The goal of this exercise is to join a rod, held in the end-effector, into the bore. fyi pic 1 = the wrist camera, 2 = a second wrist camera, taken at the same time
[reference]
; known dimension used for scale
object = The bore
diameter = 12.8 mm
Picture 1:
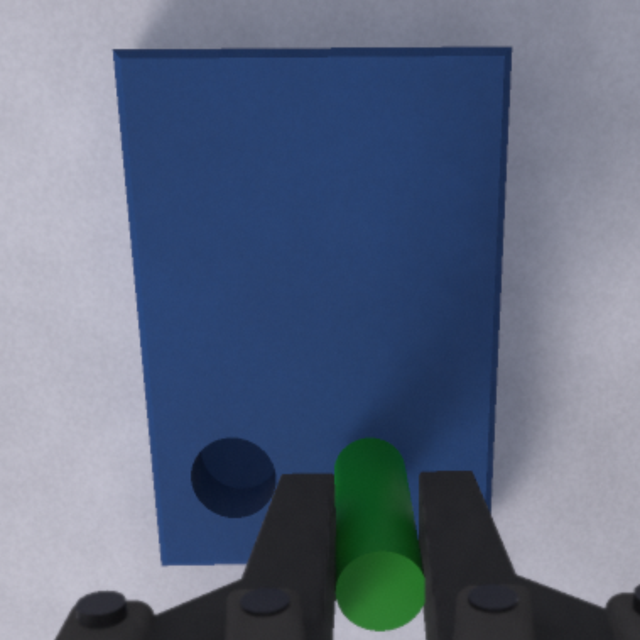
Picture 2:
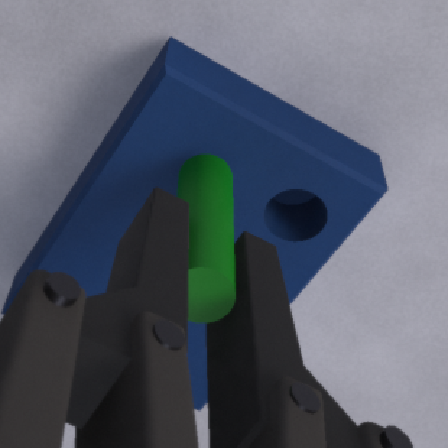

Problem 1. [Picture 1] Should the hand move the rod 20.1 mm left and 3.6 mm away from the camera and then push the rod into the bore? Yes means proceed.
No. Swing the rod's back end 3° toward the camera, pivoting on its tip. Then make that move, and guide it straight in.
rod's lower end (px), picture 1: [369, 471]
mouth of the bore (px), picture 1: [233, 478]
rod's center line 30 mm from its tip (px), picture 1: [378, 565]
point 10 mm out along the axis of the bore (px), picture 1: [227, 502]
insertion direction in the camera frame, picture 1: [-0.03, -0.40, 0.92]
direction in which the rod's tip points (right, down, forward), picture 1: [-0.03, -0.45, 0.89]
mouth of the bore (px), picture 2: [295, 215]
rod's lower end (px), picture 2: [205, 177]
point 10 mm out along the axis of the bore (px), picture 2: [298, 246]
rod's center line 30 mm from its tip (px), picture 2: [202, 269]
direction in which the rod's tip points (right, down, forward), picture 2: [0.04, -0.37, 0.93]
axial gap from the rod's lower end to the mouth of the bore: 1.5 mm
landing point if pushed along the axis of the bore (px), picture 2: [205, 173]
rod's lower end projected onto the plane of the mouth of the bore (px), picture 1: [369, 468]
